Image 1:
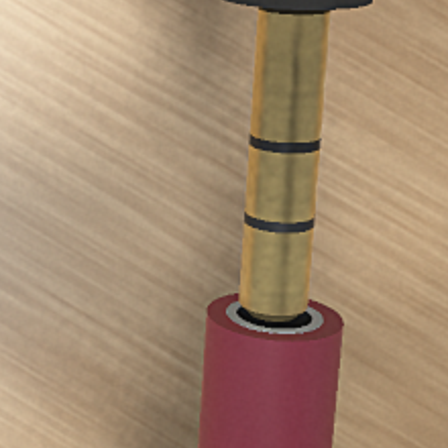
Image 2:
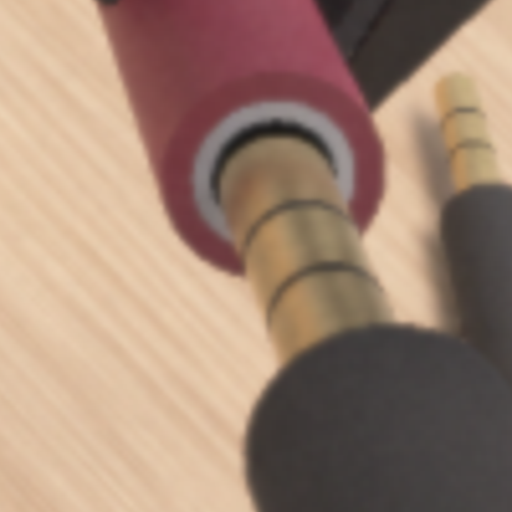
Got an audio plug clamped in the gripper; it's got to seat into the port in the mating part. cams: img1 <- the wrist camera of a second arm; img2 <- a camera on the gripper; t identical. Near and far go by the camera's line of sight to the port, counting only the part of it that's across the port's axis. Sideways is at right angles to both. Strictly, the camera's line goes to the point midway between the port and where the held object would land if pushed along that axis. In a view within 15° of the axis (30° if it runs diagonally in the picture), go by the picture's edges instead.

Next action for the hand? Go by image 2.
It's lined up and straight, so push it straight in.
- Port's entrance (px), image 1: [274, 315]
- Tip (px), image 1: [272, 312]
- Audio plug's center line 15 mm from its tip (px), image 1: [283, 160]
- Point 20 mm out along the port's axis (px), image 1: [290, 110]
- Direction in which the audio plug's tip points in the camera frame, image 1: [0.00, 0.97, 0.26]
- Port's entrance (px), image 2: [273, 177]
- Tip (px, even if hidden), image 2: [273, 183]
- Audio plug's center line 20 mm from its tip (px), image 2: [341, 350]
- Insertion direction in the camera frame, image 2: [-0.01, -0.27, 0.96]
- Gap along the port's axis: 0.2 mm
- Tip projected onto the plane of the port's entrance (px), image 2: [273, 182]
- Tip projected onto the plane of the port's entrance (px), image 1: [272, 314]
